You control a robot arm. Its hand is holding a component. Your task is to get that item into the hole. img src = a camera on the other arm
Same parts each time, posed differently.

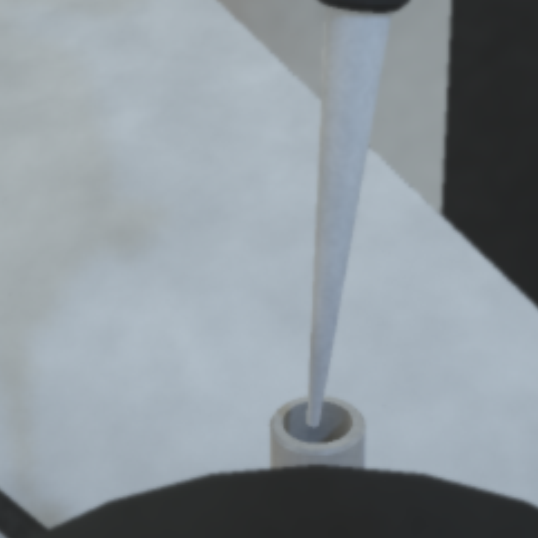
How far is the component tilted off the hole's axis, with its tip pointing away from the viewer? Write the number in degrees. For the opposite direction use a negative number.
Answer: 2
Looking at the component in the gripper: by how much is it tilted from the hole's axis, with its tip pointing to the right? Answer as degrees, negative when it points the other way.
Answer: -6
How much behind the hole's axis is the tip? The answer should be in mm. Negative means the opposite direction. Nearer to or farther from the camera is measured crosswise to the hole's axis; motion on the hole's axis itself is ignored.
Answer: -4.9
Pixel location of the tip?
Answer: [313, 423]
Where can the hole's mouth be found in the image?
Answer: [317, 421]
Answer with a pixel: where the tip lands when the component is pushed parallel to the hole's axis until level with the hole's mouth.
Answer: [313, 448]
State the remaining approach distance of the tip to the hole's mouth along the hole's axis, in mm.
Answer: 3.1 mm

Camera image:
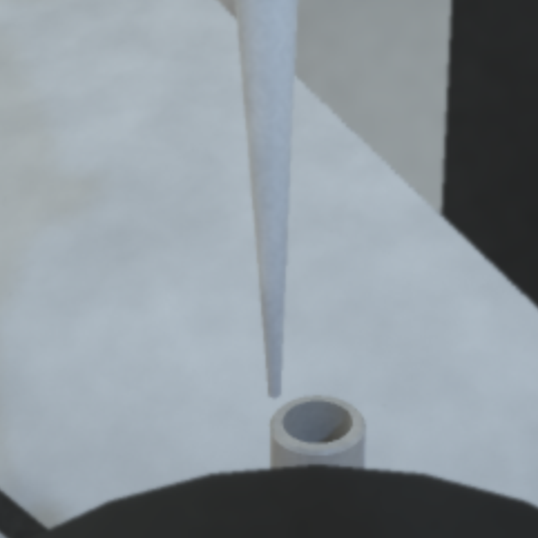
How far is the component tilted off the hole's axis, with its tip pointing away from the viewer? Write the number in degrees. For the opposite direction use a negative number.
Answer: -1
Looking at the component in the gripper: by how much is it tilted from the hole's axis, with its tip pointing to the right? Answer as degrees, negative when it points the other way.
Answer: 1
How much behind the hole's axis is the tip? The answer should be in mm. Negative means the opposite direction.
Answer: -4.9
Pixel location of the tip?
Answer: [274, 394]
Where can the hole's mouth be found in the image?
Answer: [317, 421]
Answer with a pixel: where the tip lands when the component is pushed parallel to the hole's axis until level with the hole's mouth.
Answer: [275, 448]
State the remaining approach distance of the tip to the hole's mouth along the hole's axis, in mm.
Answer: 6.6 mm

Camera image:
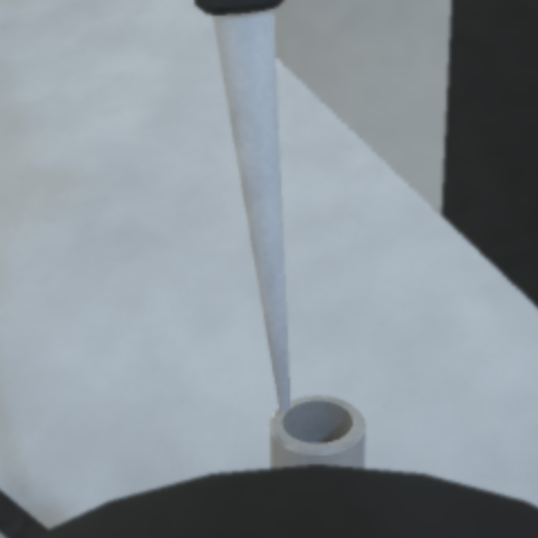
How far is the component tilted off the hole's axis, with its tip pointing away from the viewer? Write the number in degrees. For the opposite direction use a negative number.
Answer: -1
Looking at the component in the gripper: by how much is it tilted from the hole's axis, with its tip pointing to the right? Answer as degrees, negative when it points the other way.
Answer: 5
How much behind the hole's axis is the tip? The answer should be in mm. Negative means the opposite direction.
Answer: 0.5
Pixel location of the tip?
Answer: [285, 408]
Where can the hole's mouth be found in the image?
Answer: [317, 421]
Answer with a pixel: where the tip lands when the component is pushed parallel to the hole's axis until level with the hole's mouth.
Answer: [285, 419]
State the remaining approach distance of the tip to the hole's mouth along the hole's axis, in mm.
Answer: 1.4 mm

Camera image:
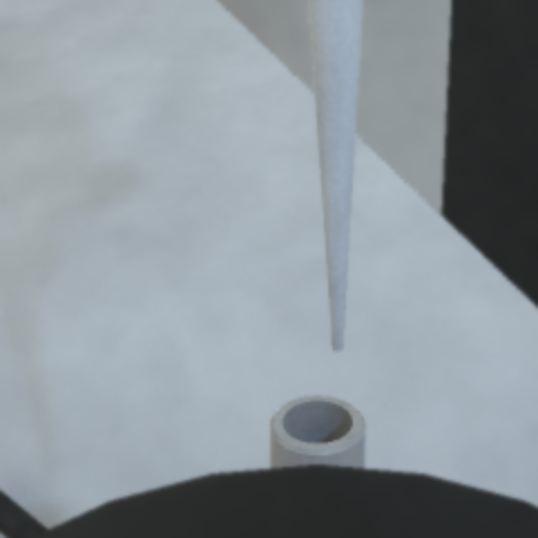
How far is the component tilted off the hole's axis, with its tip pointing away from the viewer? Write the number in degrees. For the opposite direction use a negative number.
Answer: 0
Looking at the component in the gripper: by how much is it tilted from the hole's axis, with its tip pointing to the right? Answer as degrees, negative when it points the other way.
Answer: 1
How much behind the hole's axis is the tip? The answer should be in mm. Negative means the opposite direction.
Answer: 7.4
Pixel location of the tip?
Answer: [337, 348]
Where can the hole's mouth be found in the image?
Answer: [317, 421]
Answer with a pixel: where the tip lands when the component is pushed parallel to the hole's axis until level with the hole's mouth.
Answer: [337, 385]
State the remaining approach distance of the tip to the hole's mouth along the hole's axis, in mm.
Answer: 5.0 mm

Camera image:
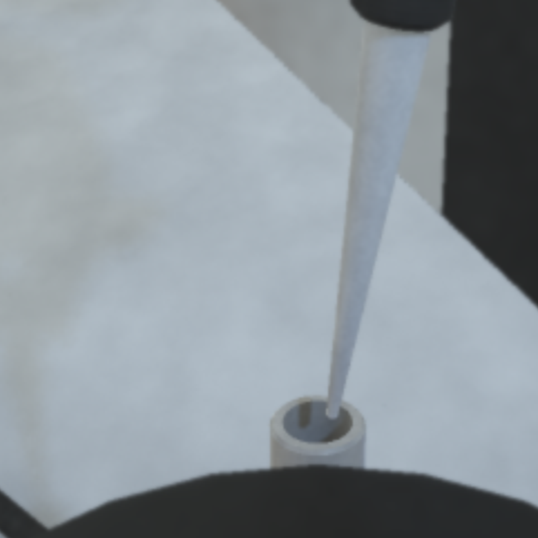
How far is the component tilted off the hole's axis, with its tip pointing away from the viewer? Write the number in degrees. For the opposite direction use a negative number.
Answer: 7
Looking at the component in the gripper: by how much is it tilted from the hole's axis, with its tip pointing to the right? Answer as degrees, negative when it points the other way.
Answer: -8
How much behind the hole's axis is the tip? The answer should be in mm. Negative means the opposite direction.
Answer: -2.6
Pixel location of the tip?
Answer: [331, 414]
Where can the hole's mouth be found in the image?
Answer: [317, 421]
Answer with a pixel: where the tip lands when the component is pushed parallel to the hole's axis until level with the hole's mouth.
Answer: [331, 435]
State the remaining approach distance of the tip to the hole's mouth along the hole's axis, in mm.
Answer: 2.6 mm

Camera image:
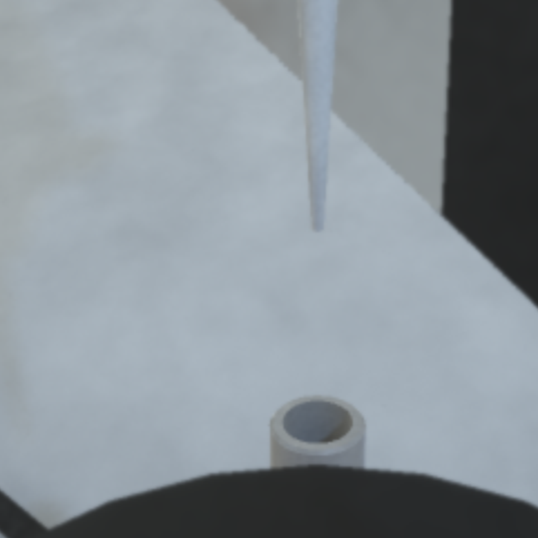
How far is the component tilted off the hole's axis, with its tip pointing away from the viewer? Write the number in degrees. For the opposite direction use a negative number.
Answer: 0
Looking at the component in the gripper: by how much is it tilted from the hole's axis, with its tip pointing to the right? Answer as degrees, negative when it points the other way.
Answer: 0
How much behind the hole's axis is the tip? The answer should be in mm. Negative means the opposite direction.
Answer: 0.0
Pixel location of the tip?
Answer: [317, 229]
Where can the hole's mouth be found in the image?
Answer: [317, 421]
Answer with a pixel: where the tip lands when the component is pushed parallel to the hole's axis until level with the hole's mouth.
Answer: [317, 421]
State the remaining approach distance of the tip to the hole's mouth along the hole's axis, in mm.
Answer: 23.7 mm

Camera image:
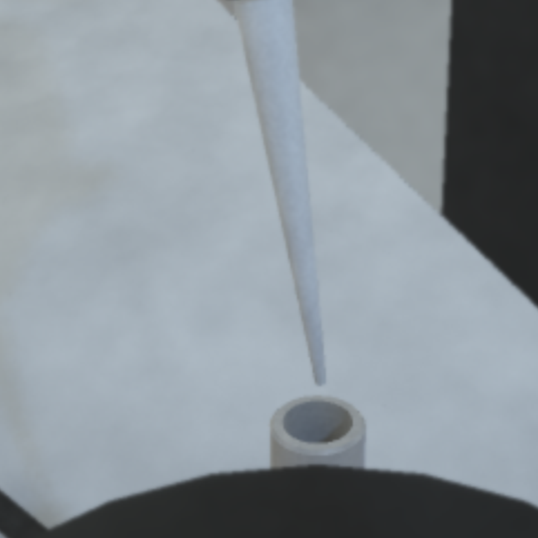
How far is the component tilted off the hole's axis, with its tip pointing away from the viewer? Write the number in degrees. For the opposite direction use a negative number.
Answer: -3
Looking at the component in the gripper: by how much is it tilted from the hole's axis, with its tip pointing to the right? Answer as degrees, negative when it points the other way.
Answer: 8
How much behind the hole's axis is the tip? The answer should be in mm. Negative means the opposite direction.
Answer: 3.2
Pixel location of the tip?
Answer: [321, 382]
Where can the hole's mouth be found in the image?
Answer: [317, 421]
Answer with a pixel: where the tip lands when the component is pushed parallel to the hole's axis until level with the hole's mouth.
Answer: [321, 405]
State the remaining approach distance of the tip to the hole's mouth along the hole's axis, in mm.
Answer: 2.9 mm

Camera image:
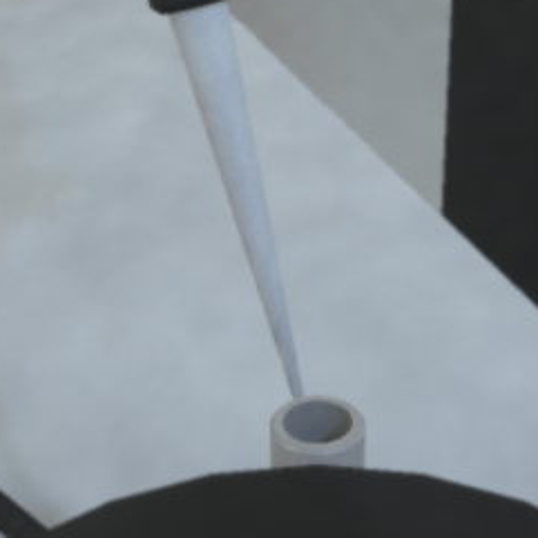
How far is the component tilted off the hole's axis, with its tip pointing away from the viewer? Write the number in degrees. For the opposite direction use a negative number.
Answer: -4
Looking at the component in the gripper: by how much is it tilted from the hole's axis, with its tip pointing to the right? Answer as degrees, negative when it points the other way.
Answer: 14
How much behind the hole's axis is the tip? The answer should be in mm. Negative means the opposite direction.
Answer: 1.1
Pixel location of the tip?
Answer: [298, 395]
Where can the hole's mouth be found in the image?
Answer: [317, 421]
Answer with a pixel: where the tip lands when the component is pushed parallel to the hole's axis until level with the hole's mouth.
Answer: [298, 415]
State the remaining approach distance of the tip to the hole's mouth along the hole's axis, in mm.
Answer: 2.6 mm
